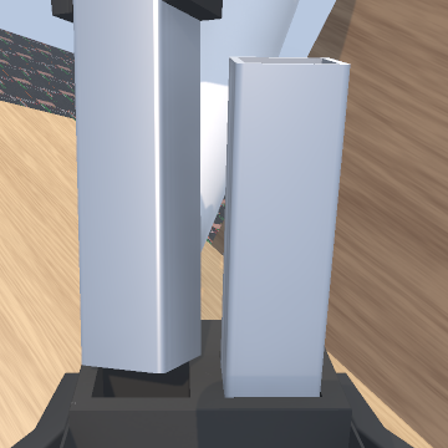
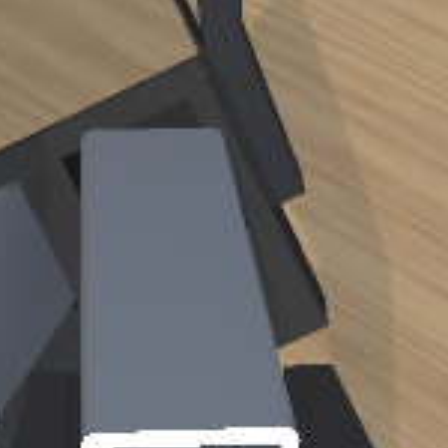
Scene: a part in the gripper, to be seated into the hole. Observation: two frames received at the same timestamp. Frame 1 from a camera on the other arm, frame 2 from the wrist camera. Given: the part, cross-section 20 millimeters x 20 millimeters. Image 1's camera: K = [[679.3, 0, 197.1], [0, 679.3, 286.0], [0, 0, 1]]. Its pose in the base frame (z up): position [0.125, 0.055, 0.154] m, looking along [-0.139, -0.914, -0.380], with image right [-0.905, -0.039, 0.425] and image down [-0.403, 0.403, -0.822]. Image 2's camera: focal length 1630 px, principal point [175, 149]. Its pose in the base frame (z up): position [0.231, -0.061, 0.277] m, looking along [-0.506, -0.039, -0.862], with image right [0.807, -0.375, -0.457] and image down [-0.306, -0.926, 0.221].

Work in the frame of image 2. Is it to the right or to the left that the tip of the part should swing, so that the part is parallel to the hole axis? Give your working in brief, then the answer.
Tip at [153, 195]
50 mm back along its center line: [171, 352]
If it were straight, that would be at [116, 255]
The difference has a component of 53.2 px to the right
At about 8.82 px/mm, that's 53.2 / 8.82 = 6.0 mm
Its back end leans asin(6.0 / 50) = 7° that way, so its tip points to the left
Final answer: Right

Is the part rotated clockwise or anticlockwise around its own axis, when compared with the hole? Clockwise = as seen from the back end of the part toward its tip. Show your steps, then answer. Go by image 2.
Across its tip, its midline runs from [82, 197] to [222, 193]
Matched to the hole, that would run from [90, 225] to [216, 165]
So it's rolled about 25° clockwise
Final answer: Clockwise

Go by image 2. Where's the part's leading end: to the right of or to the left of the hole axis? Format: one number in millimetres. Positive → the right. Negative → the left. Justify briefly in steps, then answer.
Tip at [153, 195], hole at [154, 192]
Gap along the axis ≈ 3.4 mm
Pushed straight in, it lands at [155, 192]
Its miss has a component of 0.1 px to the right
Scale that way ≈ 6.89 px/mm
Offset = 0.1 / 6.89 = 0.0 mm
Final answer: 0.0

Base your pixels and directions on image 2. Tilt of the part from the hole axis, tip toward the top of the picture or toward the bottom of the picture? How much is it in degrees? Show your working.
Tip at [153, 195]
50 mm back along its center line: [171, 352]
If it were straight, that would be at [116, 255]
The difference has a component of 99.6 px toward the bottom of the picture
At about 8.71 px/mm, that's 99.6 / 8.71 = 11.4 mm
Its back end leans asin(11.4 / 50) = 13° that way, so its tip points toward the top of the picture
Final answer: Up, 13 deg
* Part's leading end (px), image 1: [143, 359]
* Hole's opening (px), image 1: [143, 373]
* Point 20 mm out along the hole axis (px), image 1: [141, 289]
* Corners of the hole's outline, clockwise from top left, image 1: [101, 351], [189, 351], [190, 397], [91, 397]
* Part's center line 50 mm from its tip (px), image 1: [140, 126]
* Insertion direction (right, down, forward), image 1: [-0.01, 0.93, 0.37]
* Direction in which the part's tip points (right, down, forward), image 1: [0.00, 0.99, 0.12]
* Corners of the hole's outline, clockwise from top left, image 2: [60, 158], [187, 97], [249, 225], [122, 284]
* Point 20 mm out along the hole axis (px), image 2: [142, 211]
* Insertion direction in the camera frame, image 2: [0.07, -0.11, 0.99]
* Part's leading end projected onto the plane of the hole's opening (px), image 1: [143, 373]

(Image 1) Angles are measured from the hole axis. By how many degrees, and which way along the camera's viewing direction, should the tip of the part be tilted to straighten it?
15° away from the camera

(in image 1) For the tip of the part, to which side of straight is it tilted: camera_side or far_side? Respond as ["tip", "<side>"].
["tip", "camera_side"]
